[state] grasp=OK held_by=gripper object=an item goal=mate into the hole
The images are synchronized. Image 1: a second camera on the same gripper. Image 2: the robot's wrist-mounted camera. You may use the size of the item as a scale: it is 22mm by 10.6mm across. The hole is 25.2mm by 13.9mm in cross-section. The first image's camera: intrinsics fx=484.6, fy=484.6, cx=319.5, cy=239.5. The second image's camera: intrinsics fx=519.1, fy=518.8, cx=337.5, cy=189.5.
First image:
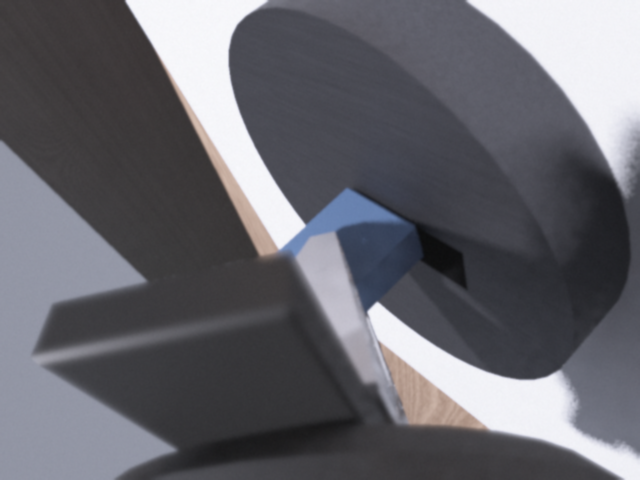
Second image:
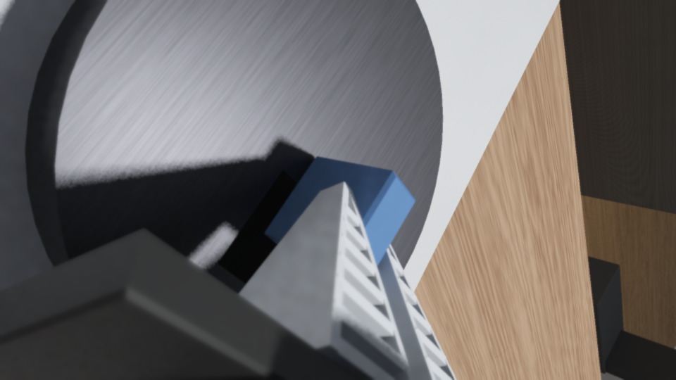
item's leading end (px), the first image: (386, 218)
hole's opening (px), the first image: (420, 245)
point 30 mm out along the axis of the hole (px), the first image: (325, 336)
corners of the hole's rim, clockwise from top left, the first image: (375, 202), (462, 253), (468, 291), (387, 239)
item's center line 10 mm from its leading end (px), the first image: (356, 247)
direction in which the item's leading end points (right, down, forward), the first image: [0.72, -0.66, 0.22]
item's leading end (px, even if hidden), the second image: (302, 205)
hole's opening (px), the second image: (269, 230)
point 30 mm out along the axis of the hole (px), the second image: (367, 271)
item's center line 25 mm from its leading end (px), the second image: (379, 229)
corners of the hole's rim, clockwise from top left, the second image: (283, 169), (315, 202), (256, 292), (217, 263)
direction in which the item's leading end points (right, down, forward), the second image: [-0.68, -0.17, 0.72]
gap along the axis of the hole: 0.4 mm
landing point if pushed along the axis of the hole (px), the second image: (301, 205)
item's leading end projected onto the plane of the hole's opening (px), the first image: (387, 217)
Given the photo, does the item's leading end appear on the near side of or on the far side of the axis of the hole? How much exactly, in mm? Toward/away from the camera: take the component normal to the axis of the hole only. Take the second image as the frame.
far side, 6.2 mm
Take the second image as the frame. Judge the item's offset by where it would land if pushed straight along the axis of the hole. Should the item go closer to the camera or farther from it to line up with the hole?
Closer
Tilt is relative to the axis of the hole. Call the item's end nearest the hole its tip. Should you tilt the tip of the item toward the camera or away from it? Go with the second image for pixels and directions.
toward
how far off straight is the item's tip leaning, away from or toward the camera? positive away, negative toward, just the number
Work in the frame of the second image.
+2°
